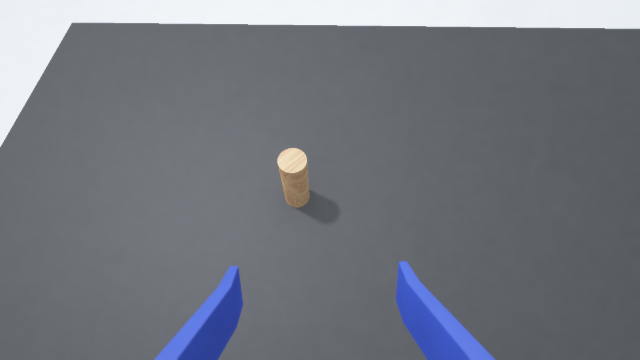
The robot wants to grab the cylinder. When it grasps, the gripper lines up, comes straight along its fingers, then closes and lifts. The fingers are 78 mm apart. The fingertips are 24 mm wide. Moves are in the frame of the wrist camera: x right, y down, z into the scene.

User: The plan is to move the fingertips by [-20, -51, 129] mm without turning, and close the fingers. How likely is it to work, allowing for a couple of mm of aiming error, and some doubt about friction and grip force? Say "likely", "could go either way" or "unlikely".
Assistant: likely

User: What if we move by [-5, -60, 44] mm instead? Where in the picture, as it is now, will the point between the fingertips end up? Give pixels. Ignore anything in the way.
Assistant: [310, 166]

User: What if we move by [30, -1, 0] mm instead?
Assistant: [378, 282]

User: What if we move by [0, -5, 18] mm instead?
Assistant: [319, 265]

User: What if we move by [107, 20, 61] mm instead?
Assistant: [476, 285]
